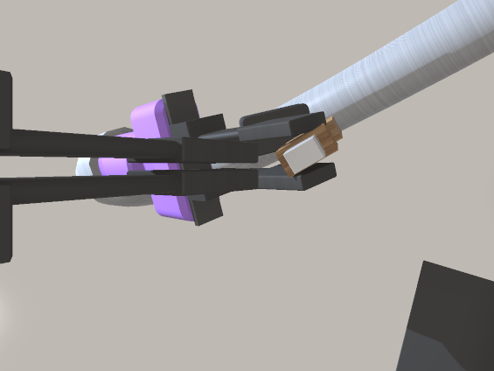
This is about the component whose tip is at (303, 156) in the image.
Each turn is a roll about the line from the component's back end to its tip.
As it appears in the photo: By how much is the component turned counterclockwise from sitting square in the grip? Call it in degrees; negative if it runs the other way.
19
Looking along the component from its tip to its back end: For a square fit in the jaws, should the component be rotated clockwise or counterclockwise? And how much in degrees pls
Clockwise, 19°
